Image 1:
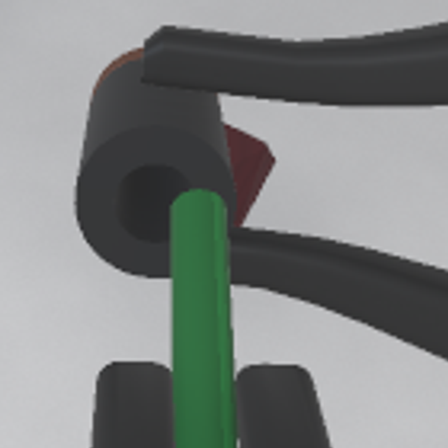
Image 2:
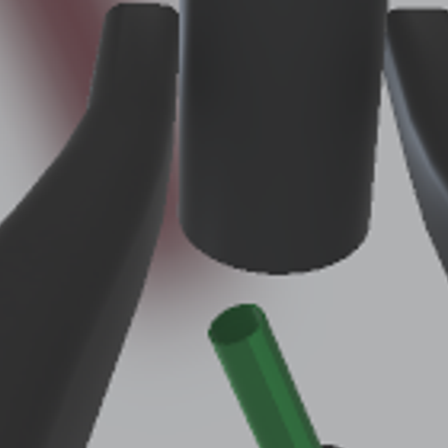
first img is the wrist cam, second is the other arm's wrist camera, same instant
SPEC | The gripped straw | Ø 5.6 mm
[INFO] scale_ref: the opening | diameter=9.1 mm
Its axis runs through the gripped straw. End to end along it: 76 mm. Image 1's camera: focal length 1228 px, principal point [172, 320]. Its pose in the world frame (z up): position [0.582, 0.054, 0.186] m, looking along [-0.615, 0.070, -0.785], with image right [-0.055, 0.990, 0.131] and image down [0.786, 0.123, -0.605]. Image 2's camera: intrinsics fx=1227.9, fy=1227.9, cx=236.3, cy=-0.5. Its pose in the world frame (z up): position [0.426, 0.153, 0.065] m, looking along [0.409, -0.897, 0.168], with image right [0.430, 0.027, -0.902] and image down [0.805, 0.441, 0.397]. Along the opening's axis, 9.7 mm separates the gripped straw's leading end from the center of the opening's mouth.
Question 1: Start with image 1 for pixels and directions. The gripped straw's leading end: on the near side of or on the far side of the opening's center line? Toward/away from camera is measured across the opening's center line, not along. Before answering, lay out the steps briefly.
Image 1: tip at [198, 210], opening at [155, 204]
Image 2: tip at [236, 324], opening at [274, 213]
Let g be the gap along the axis, d the offset away from image 1's camera, and s the offset to the right in image 1
s ≈ 4.5 mm
In image 1 it looks 0.7 mm out along the axis: 0.34 g + 0.94 d - 0.05 s = 0.7
In image 2 it looks 10.3 mm out along the axis: 0.81 g + 0.06 d + 0.58 s = 10.3
Solving: g = 9.7 mm, d = -2.5 mm
Answer: Near side
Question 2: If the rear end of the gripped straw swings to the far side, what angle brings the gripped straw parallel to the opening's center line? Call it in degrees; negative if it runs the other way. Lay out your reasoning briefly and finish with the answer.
If it were straight, the gripped straw would be seen about 20° from end-on
It's seen about 41° from end-on
Its rear end leans 41 - 20 = 21° to the far side, so its tip points to the near side
Answer: -21
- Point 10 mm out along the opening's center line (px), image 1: [155, 237]
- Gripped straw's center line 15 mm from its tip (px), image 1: [201, 318]
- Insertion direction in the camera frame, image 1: [-0.01, -0.43, 0.90]
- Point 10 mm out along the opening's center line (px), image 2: [270, 299]
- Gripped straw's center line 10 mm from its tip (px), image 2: [271, 403]
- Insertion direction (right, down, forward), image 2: [0.02, -0.90, -0.44]
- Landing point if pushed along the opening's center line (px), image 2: [239, 239]
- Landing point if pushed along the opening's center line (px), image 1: [195, 179]
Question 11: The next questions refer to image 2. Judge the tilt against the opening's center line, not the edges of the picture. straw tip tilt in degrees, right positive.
-21
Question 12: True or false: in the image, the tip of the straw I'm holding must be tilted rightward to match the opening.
True
